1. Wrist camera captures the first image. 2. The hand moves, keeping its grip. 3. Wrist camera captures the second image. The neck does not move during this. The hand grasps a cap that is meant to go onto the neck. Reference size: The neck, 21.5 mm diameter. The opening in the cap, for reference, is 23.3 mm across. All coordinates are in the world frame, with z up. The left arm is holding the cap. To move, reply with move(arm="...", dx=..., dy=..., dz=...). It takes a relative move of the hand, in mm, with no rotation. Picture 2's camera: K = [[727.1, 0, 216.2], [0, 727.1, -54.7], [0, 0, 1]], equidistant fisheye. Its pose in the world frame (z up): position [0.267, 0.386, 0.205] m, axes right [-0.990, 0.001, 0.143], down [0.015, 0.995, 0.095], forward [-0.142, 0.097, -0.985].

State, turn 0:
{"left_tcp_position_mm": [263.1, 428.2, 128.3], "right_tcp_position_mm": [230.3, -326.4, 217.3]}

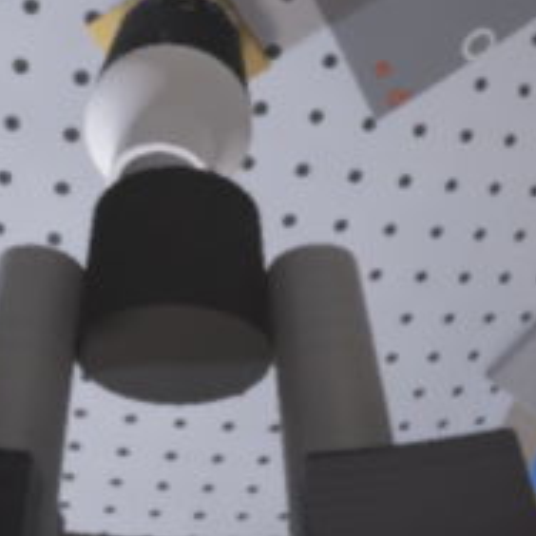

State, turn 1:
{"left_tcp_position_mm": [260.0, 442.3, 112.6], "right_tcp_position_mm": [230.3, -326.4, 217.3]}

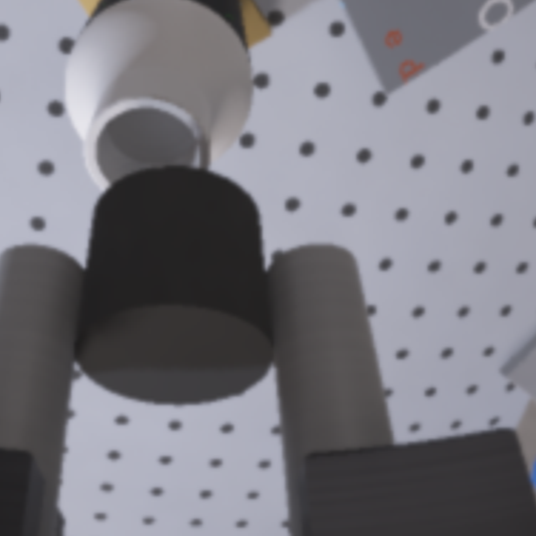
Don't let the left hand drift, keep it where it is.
move(arm="left", dx=0.0, dy=0.0, dz=0.0)
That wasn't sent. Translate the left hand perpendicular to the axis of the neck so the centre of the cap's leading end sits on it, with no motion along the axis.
move(arm="left", dx=5.2, dy=-6.1, dz=-0.2)
